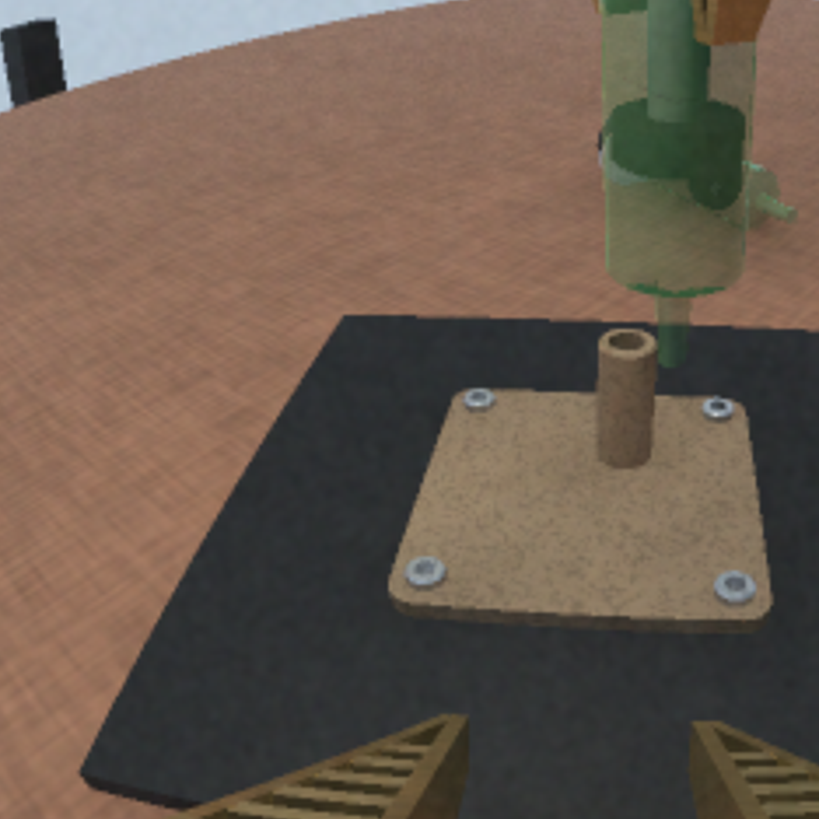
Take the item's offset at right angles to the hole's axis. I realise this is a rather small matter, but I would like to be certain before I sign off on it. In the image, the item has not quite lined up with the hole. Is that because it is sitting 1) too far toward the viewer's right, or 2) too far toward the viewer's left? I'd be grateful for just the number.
1
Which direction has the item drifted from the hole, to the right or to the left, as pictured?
It has drifted to the right.
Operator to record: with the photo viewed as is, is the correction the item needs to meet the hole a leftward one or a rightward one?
Leftward
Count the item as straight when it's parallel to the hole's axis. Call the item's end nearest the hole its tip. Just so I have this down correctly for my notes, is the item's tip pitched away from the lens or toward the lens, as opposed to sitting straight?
Away
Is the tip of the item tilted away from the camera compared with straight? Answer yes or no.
yes
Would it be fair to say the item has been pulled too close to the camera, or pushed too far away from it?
pulled
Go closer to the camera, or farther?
Farther.
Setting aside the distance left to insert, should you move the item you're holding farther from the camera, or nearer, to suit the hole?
Farther
